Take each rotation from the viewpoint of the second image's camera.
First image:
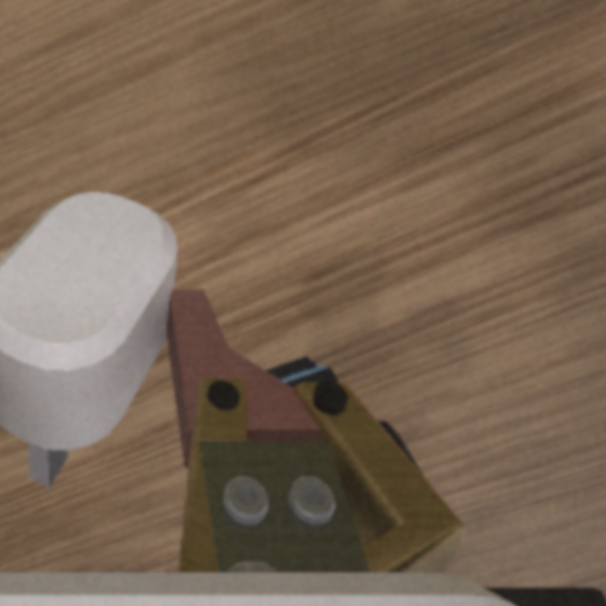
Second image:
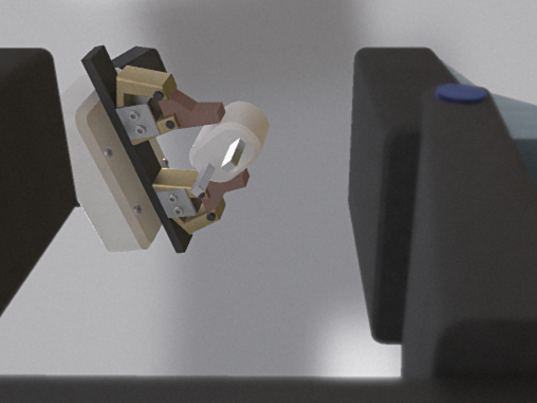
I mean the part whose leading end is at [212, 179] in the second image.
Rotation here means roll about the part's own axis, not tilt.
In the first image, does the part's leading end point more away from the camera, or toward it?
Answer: away
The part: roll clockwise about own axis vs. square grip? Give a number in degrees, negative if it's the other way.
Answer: -30
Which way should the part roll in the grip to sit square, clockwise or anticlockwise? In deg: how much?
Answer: clockwise, 30 deg
